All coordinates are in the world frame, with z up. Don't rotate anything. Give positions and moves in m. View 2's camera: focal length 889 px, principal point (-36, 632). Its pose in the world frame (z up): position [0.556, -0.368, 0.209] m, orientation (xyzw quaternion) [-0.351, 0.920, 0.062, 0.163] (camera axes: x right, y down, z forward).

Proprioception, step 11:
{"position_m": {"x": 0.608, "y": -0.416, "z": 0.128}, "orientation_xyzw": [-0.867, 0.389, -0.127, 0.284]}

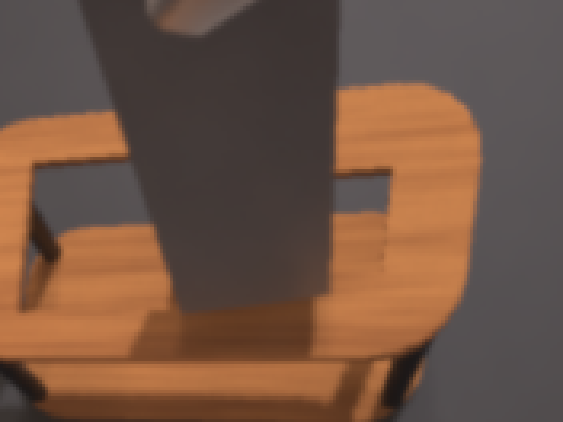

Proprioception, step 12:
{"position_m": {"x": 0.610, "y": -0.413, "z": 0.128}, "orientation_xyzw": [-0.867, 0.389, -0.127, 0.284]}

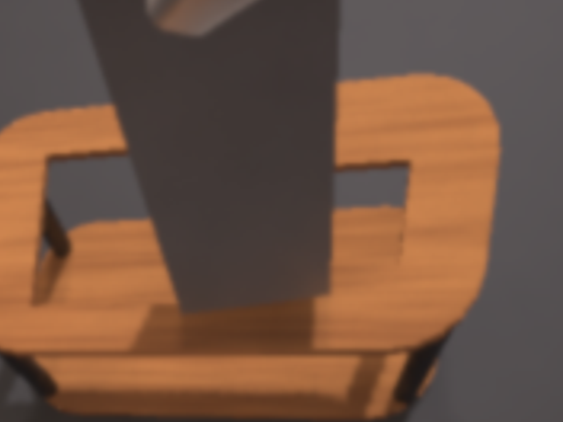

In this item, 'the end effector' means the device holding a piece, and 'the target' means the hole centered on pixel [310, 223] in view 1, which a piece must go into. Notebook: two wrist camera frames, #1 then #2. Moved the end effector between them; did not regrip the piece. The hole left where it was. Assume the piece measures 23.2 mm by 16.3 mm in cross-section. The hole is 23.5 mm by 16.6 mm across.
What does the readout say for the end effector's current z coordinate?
0.128 m
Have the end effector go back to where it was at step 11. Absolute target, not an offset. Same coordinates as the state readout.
{"x": 0.608, "y": -0.416, "z": 0.128}
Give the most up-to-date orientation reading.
[-0.867, 0.389, -0.127, 0.284]
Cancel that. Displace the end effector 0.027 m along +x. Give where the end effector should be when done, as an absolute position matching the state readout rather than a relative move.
{"x": 0.637, "y": -0.413, "z": 0.128}
